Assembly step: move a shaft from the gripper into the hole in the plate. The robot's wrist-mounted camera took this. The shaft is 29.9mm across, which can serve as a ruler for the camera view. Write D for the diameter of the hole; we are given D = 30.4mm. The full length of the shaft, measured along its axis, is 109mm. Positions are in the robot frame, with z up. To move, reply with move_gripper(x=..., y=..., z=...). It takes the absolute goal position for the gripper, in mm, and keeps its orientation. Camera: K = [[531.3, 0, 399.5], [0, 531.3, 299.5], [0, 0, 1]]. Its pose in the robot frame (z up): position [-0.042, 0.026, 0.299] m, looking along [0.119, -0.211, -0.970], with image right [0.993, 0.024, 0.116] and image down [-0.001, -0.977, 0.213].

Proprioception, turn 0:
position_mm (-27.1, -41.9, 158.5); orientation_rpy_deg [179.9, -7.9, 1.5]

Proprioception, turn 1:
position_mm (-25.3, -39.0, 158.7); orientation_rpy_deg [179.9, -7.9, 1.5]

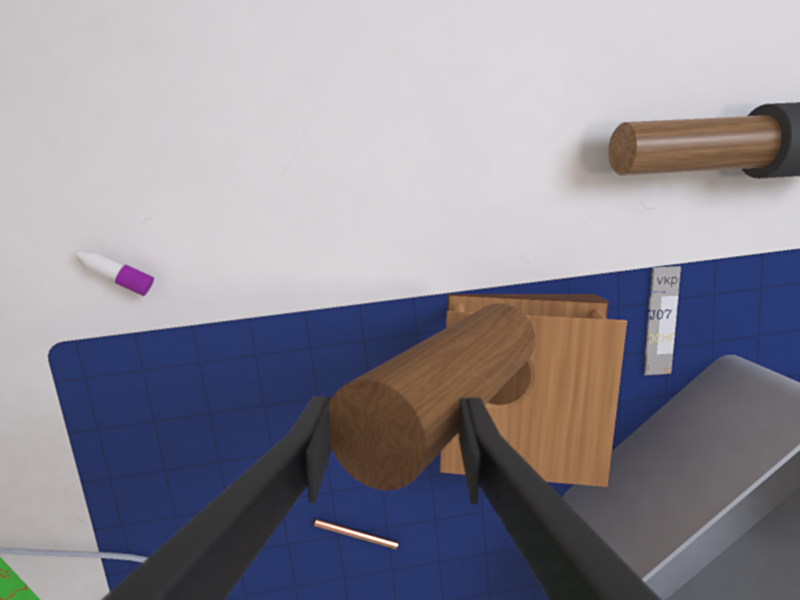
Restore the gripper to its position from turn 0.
move_gripper(x=-27.1, y=-41.9, z=158.5)

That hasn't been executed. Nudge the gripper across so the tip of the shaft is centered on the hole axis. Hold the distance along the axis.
move_gripper(x=-24.0, y=-62.7, z=159.0)
